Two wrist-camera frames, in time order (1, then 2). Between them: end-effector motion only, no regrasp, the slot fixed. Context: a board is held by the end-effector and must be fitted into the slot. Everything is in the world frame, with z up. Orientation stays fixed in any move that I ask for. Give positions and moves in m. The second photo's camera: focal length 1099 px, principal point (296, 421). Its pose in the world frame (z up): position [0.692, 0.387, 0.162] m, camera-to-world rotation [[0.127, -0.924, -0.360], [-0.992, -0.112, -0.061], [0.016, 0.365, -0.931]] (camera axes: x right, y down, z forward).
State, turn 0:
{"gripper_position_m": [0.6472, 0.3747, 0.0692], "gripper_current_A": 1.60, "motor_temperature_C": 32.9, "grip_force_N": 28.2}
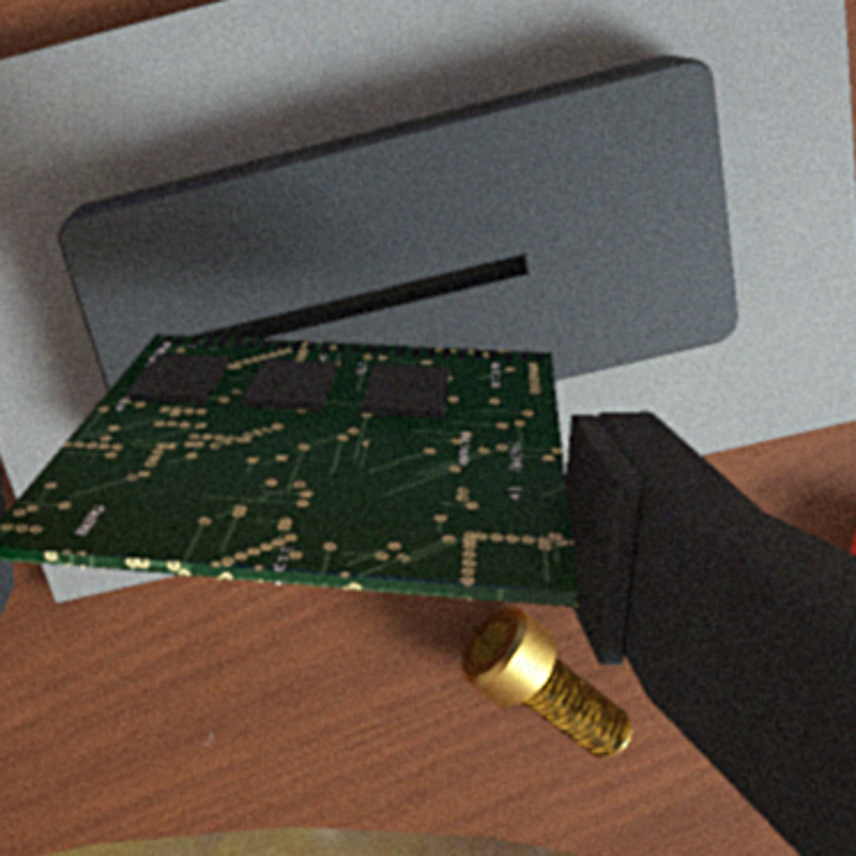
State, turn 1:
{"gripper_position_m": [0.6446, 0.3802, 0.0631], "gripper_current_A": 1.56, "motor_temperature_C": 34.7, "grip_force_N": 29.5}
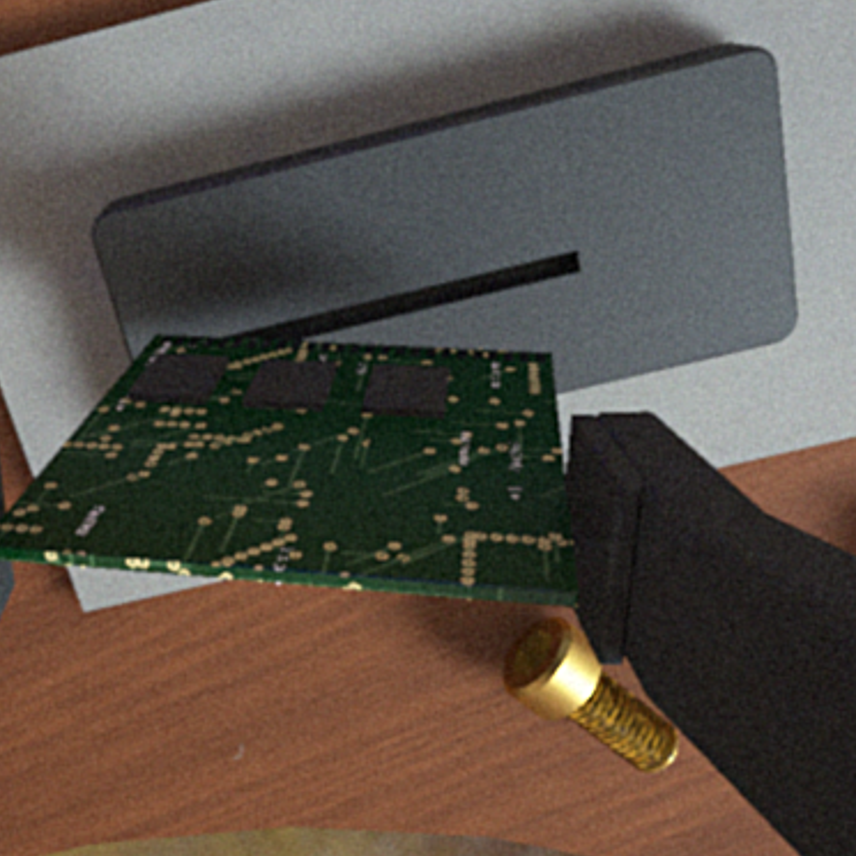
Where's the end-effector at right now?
[0.6446, 0.3802, 0.0631]
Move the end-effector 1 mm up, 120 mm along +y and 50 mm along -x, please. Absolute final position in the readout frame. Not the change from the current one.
[0.5946, 0.5002, 0.0641]
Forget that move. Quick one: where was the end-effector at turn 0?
[0.6472, 0.3747, 0.0692]
